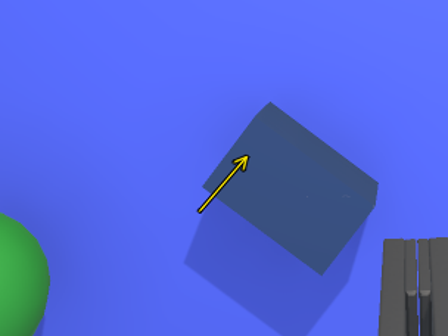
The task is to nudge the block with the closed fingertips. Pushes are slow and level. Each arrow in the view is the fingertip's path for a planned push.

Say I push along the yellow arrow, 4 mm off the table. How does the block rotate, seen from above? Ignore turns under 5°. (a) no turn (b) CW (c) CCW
b
